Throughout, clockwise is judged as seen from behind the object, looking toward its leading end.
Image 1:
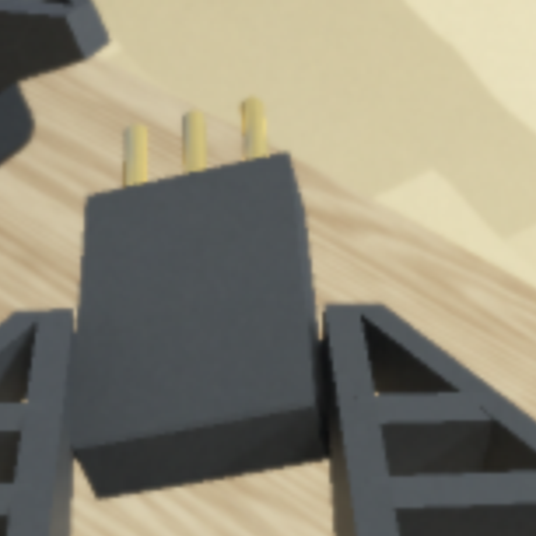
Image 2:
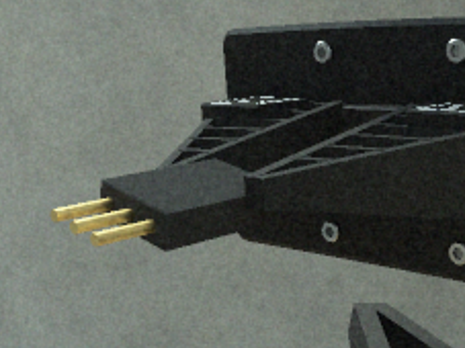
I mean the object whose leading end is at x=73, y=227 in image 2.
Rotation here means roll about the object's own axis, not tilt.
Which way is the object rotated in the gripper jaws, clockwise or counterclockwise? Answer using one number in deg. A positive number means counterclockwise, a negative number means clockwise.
14
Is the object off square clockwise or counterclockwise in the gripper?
Counterclockwise
